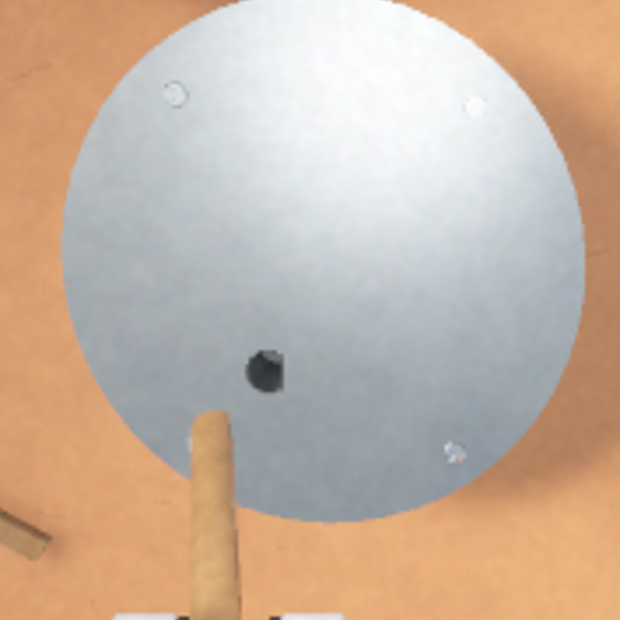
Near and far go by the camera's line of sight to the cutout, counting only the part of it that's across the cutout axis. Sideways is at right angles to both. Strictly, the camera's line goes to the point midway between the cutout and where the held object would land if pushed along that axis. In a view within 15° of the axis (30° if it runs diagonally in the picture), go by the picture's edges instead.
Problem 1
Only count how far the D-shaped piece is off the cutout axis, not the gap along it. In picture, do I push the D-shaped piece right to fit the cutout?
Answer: Yes
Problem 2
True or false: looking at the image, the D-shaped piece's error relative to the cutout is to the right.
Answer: False
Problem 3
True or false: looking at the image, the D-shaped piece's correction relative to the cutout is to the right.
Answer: True
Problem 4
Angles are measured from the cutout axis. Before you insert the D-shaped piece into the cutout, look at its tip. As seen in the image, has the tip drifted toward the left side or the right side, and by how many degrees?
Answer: The left side, 14 degrees
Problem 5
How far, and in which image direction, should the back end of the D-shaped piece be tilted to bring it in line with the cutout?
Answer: 14° to the left
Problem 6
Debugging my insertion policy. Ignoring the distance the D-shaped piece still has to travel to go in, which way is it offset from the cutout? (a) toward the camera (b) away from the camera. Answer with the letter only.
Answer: a
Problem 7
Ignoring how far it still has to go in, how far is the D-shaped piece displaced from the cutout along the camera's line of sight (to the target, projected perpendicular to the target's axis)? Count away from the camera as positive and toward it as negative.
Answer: -2.4 mm
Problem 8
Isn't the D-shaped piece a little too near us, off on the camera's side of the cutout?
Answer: Yes
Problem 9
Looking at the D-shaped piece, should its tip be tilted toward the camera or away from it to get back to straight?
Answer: away
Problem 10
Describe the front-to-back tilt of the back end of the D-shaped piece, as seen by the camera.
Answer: Leaning away from the camera
